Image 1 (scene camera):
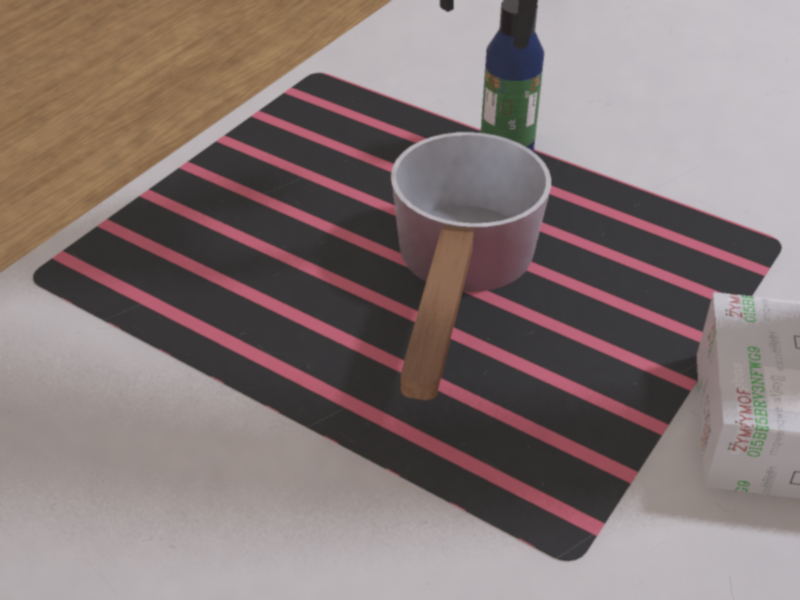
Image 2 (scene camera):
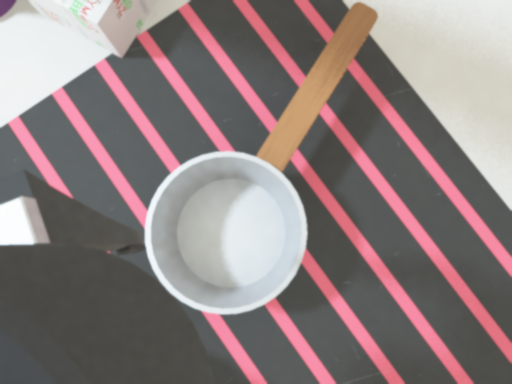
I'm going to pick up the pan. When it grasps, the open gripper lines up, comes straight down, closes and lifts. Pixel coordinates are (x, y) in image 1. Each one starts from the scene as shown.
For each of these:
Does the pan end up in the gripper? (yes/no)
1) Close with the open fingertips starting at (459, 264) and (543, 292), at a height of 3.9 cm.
no
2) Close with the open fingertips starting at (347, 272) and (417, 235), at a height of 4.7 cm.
no
